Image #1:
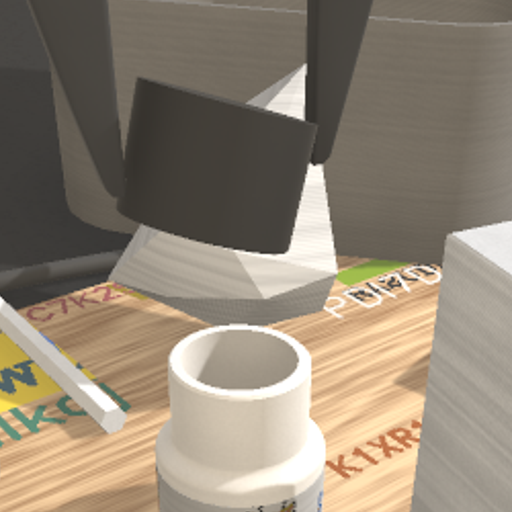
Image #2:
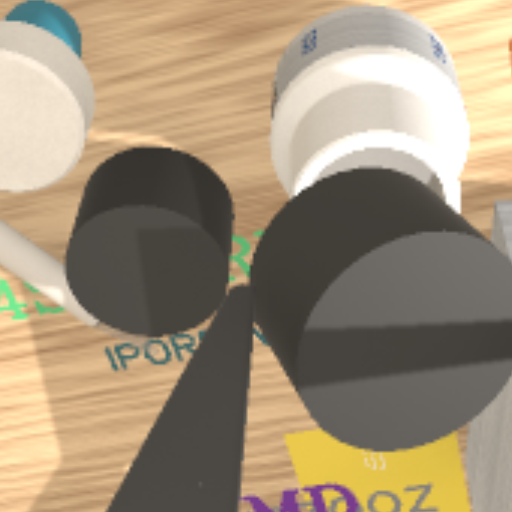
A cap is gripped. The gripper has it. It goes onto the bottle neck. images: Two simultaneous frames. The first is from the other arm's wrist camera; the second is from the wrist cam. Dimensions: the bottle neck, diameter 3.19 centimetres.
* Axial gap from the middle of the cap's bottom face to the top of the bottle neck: 2.79 cm
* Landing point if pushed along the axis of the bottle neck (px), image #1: (207, 350)
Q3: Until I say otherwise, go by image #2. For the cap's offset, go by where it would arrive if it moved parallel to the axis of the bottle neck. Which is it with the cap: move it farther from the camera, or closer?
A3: Move it farther from the camera, 6.7 mm.
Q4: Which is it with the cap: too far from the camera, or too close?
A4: Too close to the camera, 6.7 mm.
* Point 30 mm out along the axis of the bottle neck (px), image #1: (238, 227)
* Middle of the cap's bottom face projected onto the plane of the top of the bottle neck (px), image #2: (348, 180)
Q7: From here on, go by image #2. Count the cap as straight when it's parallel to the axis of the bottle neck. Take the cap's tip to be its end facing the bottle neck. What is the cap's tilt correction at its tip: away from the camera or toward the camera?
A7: The tip needs 8° toward the camera.
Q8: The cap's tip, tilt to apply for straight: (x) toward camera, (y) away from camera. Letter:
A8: x
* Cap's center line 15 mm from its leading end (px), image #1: (218, 153)
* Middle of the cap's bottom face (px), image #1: (203, 229)
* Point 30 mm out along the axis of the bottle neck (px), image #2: (385, 310)
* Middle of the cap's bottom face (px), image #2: (354, 272)
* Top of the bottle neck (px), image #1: (239, 358)
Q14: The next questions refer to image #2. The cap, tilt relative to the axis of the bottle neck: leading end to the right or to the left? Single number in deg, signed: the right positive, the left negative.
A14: -19
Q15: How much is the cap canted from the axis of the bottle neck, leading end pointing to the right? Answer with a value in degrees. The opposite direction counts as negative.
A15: -19
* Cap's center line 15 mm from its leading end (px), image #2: (390, 315)
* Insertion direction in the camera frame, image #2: [0.00, -0.64, 0.77]
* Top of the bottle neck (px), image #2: (375, 208)
